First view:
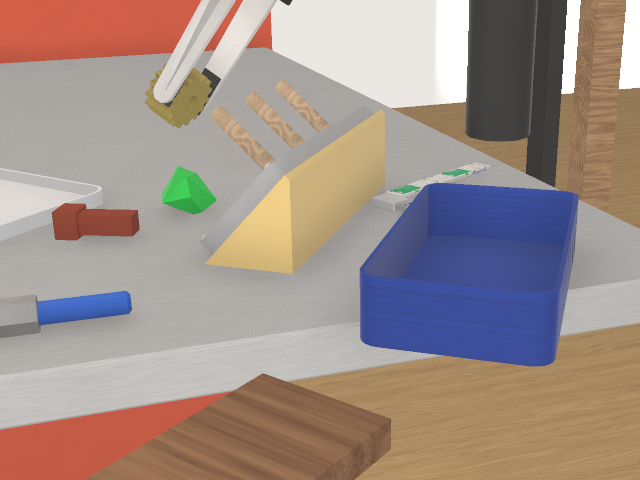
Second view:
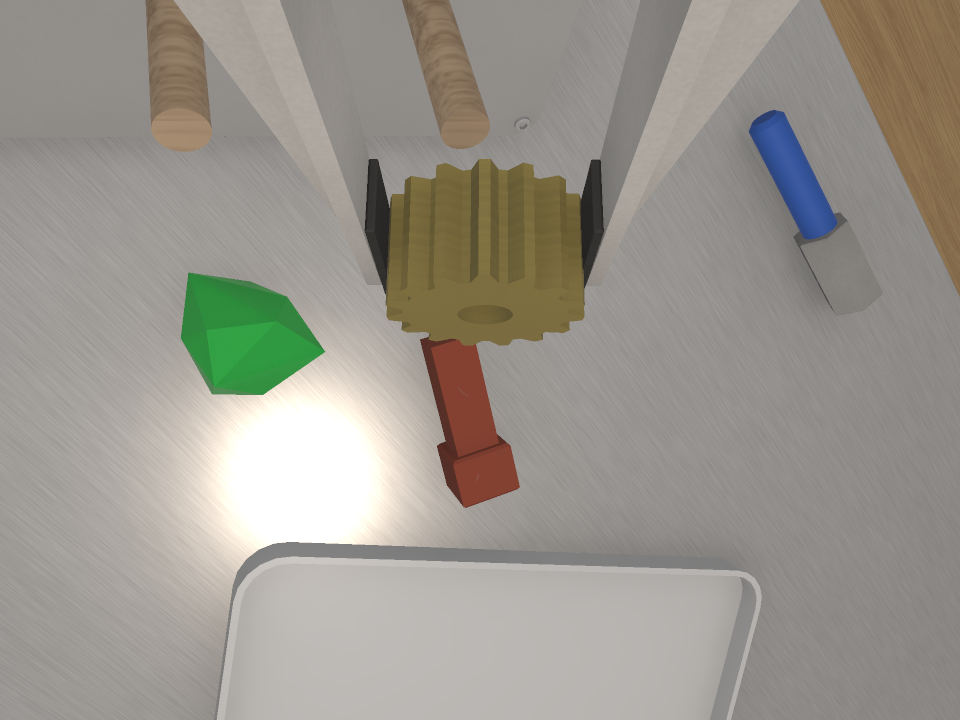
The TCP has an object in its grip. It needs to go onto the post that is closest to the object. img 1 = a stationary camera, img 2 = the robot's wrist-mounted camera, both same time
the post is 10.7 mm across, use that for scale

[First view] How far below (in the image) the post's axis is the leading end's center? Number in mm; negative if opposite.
7.6
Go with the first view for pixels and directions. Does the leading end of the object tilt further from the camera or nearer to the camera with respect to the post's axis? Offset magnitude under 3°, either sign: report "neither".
nearer
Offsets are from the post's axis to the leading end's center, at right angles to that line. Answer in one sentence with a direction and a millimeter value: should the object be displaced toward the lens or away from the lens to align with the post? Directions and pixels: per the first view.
It should be displaced 1.3 mm toward the lens.
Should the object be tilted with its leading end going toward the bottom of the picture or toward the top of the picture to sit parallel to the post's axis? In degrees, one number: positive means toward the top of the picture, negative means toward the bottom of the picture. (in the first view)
-8
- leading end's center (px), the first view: [191, 102]
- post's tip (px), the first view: [215, 111]
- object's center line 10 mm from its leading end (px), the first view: [180, 94]
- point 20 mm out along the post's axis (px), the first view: [194, 90]
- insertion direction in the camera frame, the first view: [0.71, 0.71, -0.02]
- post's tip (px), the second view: [465, 130]
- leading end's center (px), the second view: [485, 211]
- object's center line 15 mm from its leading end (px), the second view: [485, 277]
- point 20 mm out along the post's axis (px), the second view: [487, 202]
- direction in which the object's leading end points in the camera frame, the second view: [0.01, -0.96, 0.29]
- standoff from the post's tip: 15.9 mm
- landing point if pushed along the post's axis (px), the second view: [468, 155]
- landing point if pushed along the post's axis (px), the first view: [207, 119]
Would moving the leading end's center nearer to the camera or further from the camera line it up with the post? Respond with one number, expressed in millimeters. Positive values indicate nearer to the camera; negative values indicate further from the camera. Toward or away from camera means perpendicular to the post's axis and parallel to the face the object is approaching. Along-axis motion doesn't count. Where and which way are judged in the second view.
7.7
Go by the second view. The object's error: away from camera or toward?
Away from the camera.
